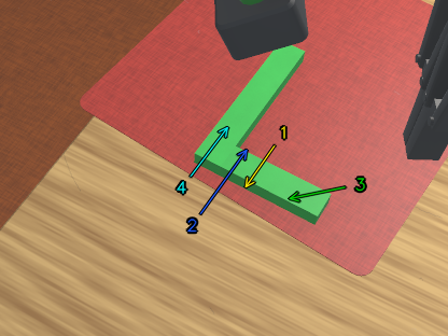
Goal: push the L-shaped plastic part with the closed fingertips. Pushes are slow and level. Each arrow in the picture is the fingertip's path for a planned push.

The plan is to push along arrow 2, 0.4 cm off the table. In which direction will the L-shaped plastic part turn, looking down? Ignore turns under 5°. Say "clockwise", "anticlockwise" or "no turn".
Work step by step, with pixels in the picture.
The push goes from (200, 213) to (246, 150).
In the picture, it goes mostly up.
The center of mass is at (259, 132).
The push's line passes through the center of mass.
Pushing up, through the center of mass, slides it with almost no turn.
Answer: no turn
